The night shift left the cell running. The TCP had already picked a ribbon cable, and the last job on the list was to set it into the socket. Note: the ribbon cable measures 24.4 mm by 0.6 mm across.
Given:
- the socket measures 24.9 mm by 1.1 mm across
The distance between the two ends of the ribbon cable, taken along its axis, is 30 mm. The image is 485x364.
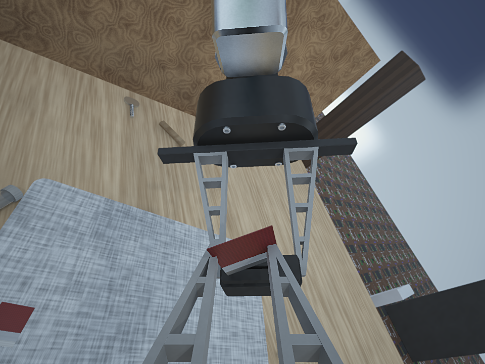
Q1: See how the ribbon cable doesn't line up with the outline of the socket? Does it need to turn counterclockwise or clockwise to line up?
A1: clockwise
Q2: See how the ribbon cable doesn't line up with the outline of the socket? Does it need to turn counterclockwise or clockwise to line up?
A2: clockwise
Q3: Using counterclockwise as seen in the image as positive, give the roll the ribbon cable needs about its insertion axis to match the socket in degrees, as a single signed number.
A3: -16
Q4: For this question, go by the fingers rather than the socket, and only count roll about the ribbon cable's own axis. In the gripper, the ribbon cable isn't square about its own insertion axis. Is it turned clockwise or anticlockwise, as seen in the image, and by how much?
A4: anticlockwise, 16°
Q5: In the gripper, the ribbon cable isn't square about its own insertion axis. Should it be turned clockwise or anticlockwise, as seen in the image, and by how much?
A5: clockwise, 16°
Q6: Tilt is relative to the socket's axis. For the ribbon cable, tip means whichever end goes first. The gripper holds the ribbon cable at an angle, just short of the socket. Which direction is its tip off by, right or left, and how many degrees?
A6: Right, 7 degrees
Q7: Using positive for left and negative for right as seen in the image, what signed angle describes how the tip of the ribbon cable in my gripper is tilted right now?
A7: -7°
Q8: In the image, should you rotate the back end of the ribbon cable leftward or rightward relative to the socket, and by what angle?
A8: Rightward, 7°
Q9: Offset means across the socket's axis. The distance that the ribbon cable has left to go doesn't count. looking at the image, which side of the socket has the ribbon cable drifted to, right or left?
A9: left
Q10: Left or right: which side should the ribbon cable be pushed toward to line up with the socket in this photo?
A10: right
